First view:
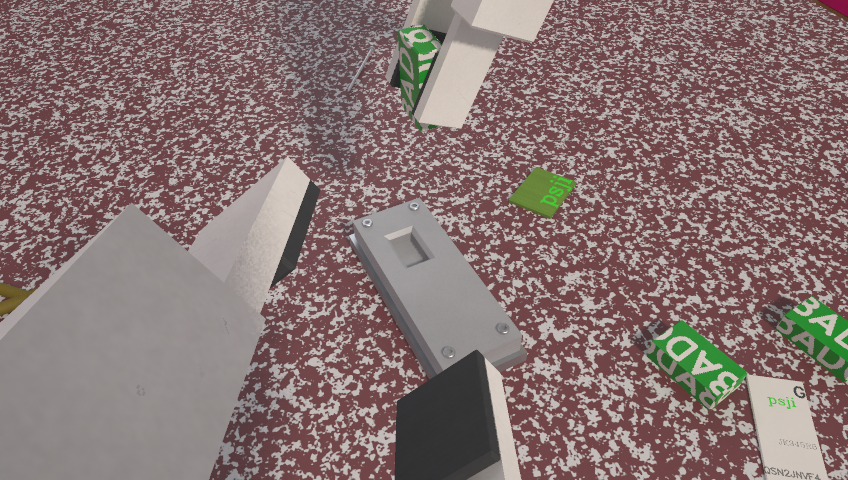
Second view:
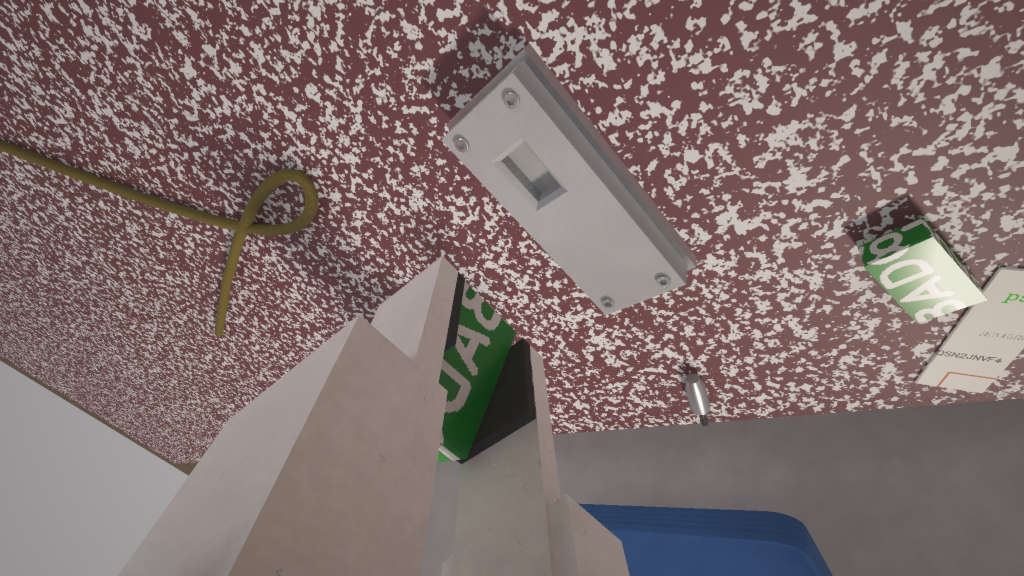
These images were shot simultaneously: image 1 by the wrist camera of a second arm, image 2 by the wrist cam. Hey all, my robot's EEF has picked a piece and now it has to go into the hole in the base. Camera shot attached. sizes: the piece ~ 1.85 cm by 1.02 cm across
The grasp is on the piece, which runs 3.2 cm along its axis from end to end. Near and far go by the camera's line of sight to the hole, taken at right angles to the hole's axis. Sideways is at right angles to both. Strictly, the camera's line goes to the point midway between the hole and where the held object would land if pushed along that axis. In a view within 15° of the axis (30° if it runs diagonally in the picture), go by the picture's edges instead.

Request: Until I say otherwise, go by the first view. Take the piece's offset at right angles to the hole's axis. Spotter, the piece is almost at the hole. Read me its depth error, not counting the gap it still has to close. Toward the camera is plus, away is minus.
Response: -3 mm

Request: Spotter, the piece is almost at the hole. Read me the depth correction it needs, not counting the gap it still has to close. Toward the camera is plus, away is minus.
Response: +3 mm

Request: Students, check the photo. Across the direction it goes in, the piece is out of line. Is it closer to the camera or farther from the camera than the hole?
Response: Farther

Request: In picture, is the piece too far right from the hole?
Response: Yes

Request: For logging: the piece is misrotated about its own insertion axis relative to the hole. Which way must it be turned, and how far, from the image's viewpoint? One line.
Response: counterclockwise 3 degrees
